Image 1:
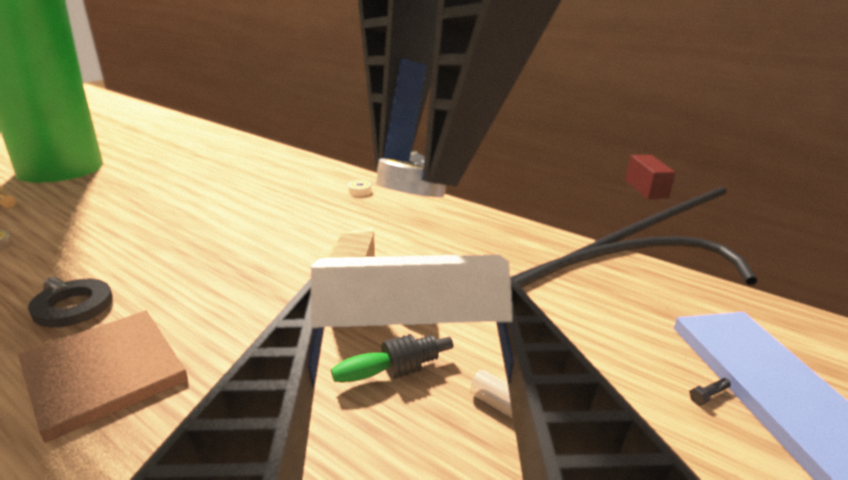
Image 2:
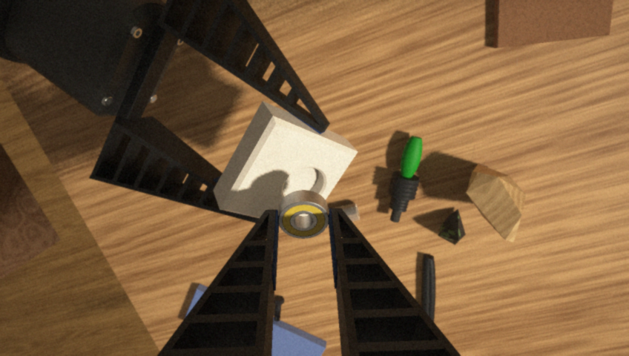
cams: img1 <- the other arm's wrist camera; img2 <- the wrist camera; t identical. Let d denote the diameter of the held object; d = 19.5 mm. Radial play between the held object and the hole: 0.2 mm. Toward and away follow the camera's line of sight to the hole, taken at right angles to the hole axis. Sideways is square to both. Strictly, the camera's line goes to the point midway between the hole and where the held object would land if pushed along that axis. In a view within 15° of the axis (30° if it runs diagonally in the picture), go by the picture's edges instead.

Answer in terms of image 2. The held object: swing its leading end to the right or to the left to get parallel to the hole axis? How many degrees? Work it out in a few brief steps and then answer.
Leading end at (303, 209)
10 mm back along its center line: (303, 226)
If it were straight, that would be at (313, 225)
The difference has a component of 8.7 px to the left
At about 2.67 px/mm, that's 8.7 / 2.67 = 3.3 mm
Its back end leans asin(3.3 / 10) = 19° that way, so its leading end points to the right
Answer: Left, 19°
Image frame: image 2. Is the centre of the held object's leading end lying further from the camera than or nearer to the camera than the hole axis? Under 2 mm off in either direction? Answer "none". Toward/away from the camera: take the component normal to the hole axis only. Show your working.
Image 2: leading end at (303, 209), hole at (304, 187)
Image 1: leading end at (409, 190), hole at (412, 263)
Let g be the gap along the axis, d the offset away from image 2's camera, and s the offset to the right in image 2
s ≈ -5.2 mm
In image 2 it looks 7.0 mm out along the axis: 0.68 g + 0.73 d + 0.02 s = 7.0
In image 1 it looks 20.4 mm out along the axis: 1.0 g - 0.05 d - 0.03 s = 20.4
Solving: g = 19.8 mm, d = -8.7 mm
Answer: Nearer
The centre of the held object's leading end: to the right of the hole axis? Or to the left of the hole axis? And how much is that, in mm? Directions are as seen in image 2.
Left, 5.2 mm
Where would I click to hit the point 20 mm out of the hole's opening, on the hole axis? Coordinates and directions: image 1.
(410, 196)
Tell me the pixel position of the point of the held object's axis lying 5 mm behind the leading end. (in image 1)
(413, 172)
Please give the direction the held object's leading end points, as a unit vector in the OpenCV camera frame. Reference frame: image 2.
[-0.04, -0.60, 0.80]
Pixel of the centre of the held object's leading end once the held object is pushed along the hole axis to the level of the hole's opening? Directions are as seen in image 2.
(286, 181)
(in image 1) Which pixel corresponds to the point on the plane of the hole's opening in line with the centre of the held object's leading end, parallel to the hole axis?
(411, 261)
